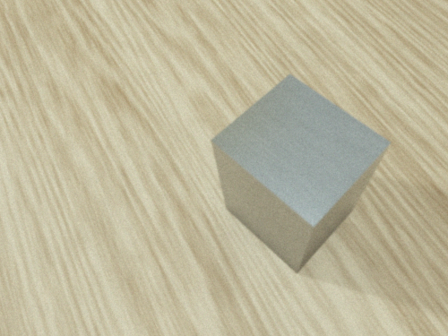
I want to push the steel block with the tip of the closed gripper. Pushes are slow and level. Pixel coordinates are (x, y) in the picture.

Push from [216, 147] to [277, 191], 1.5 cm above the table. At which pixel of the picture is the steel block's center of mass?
[293, 181]

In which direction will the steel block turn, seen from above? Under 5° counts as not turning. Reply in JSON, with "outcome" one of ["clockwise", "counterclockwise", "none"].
{"outcome": "none"}
